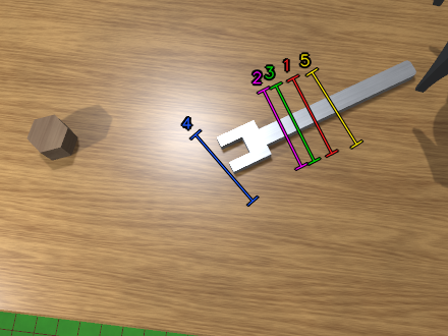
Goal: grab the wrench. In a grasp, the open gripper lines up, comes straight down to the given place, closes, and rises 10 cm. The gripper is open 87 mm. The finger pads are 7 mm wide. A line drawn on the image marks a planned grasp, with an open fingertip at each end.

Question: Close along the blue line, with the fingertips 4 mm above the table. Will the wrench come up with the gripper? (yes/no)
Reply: no
